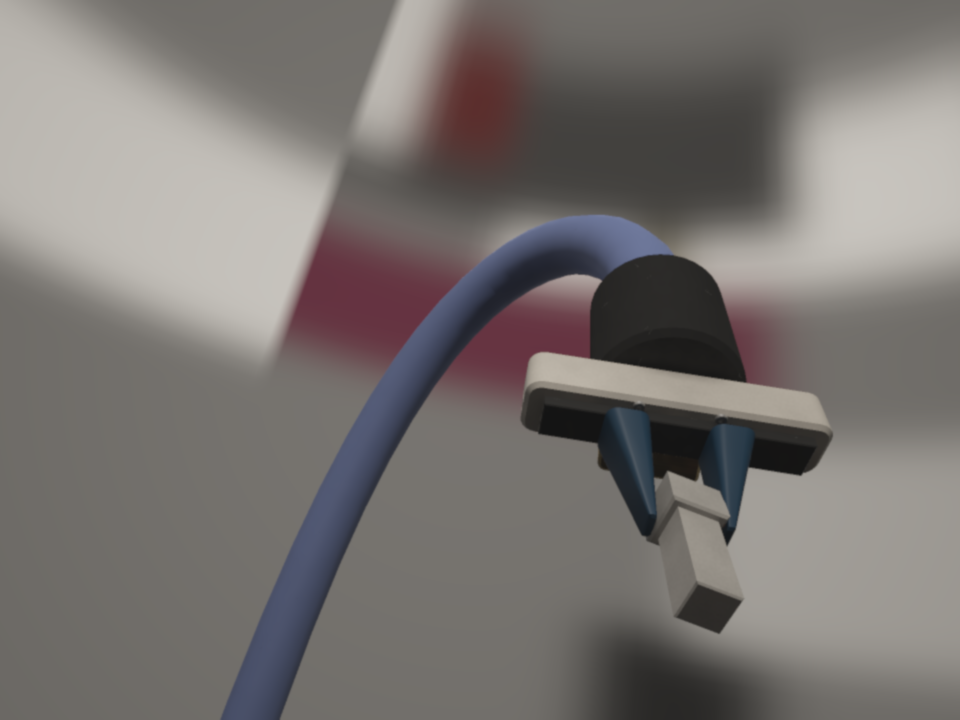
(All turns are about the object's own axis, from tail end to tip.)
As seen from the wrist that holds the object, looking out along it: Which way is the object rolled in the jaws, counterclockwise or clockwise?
counterclockwise
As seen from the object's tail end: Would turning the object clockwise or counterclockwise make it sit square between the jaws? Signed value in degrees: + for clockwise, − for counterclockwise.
+13
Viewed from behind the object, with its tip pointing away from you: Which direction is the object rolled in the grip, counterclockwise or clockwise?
counterclockwise
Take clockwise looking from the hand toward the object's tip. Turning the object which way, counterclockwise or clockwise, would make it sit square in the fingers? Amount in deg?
13 degrees clockwise
